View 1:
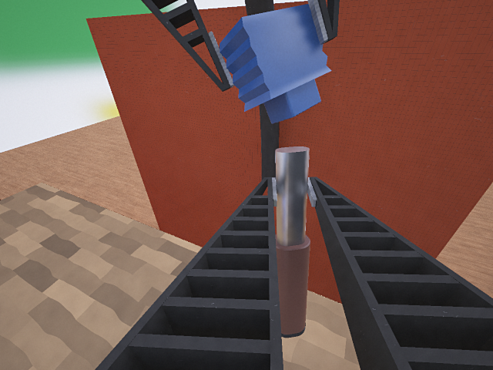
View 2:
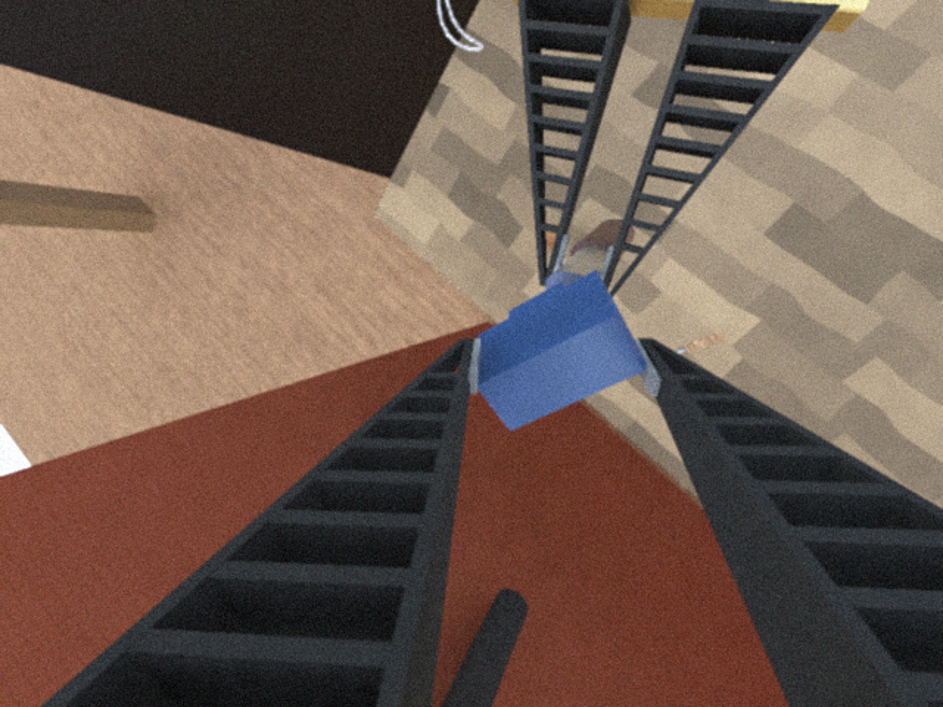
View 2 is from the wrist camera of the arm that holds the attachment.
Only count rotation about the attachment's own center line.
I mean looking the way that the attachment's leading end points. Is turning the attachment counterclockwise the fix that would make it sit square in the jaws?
No
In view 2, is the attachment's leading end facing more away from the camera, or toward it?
Away
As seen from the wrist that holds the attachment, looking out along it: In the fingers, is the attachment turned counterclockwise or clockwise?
Counterclockwise
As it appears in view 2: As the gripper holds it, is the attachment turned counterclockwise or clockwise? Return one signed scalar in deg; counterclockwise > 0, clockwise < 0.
31
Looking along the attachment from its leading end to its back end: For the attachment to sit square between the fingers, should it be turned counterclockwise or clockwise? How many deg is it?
Counterclockwise, 31 degrees
